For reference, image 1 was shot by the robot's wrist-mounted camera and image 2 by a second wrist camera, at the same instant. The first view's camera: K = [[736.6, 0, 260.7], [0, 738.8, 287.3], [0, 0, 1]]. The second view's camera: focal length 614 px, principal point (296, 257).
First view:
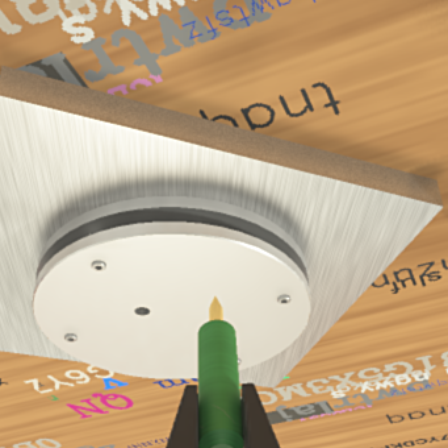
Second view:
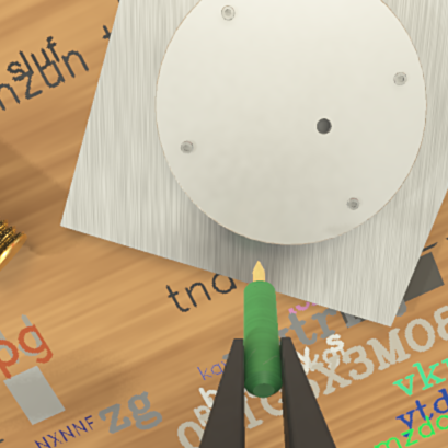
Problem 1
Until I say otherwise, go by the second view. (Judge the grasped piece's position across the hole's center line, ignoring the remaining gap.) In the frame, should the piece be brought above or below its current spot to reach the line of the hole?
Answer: Above

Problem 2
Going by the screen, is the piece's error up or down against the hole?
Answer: The error is down on the screen.

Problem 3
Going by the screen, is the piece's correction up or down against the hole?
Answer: The correction is up on the screen.

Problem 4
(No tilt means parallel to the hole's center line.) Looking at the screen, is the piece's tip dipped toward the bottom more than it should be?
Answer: No

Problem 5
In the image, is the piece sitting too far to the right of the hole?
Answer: No

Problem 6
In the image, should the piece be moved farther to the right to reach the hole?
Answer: Yes
